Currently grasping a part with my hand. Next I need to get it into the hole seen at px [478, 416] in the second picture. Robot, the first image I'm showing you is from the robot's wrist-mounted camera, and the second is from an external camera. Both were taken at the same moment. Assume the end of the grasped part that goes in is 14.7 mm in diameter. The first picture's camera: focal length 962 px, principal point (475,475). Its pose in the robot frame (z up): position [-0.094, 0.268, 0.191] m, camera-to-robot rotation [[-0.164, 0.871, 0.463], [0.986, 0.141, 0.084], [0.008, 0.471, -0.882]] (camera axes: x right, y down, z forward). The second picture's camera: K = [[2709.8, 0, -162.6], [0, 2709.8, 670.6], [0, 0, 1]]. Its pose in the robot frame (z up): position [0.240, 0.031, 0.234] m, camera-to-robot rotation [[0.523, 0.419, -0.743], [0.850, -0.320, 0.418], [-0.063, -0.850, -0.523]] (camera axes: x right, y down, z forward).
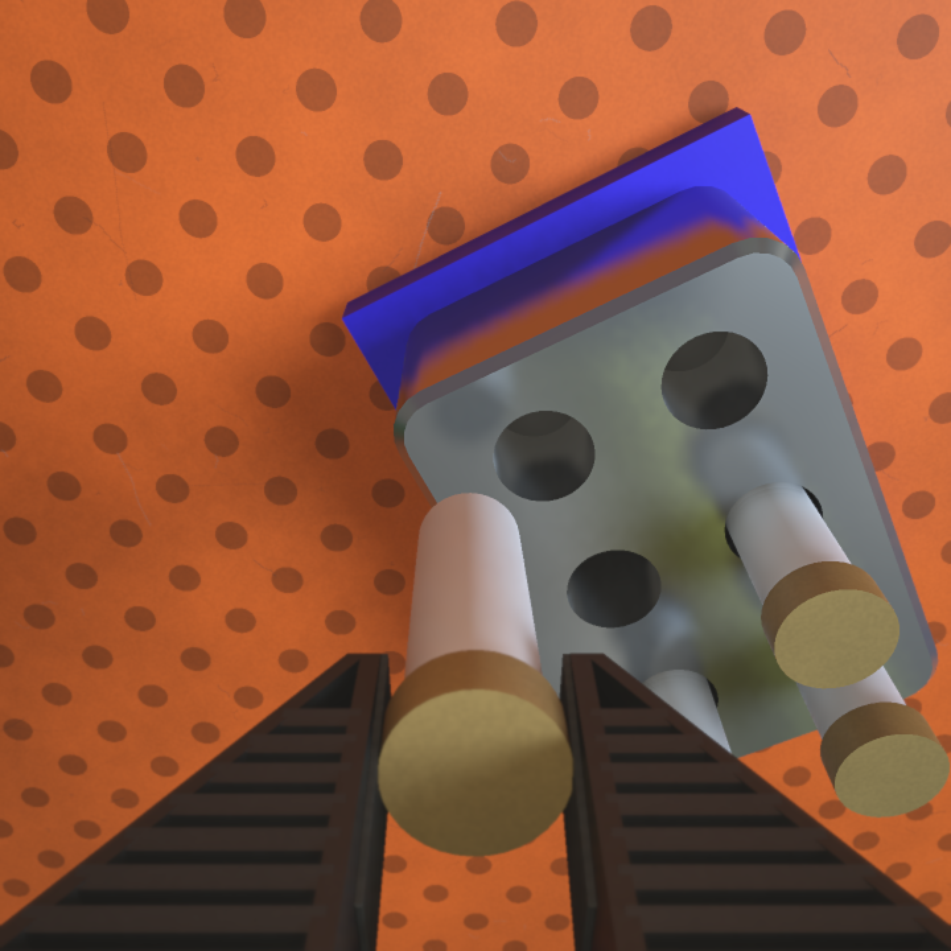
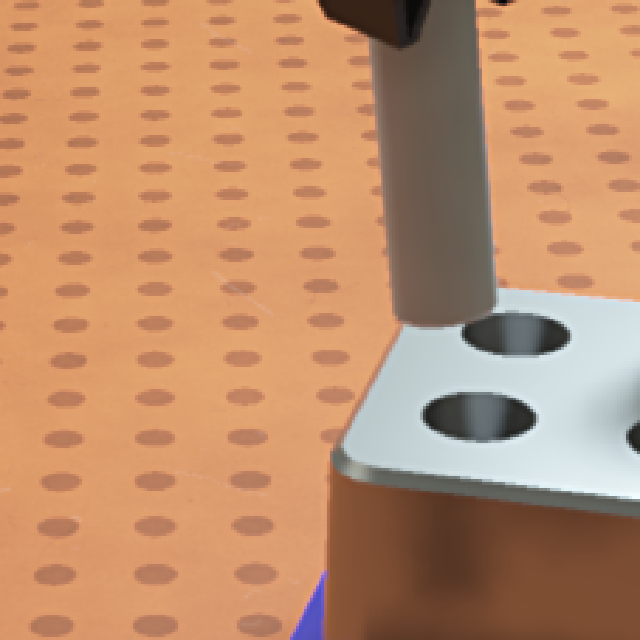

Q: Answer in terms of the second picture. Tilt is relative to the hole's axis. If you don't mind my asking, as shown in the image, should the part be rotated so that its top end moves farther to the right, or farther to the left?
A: Its top end should move 7.6° farther to the right.
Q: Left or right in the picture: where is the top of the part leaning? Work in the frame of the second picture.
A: Left
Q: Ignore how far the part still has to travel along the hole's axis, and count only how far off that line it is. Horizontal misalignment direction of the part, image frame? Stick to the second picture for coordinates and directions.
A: left
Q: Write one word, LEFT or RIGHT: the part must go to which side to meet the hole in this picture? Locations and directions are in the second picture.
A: RIGHT
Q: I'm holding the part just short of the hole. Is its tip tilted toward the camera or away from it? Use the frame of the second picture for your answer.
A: Toward the camera.
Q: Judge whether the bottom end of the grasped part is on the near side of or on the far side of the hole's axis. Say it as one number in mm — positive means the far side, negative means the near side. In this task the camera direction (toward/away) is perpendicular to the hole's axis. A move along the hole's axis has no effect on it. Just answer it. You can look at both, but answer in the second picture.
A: -11
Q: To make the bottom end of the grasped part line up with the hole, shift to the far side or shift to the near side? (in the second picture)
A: Far side
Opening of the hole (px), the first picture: (544,457)
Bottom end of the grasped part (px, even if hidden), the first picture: (469,538)
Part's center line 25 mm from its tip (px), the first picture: (471,615)
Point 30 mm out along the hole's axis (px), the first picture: (559,556)
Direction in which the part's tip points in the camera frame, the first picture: [-0.02, -0.31, 0.95]
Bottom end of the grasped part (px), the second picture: (445,313)
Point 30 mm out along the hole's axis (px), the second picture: (491,226)
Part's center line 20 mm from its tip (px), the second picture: (434,174)
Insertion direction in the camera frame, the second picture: [0.06, 0.85, 0.52]
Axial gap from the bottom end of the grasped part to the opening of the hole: 22 mm
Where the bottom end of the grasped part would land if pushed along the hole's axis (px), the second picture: (437,449)
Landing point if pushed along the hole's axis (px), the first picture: (468,469)
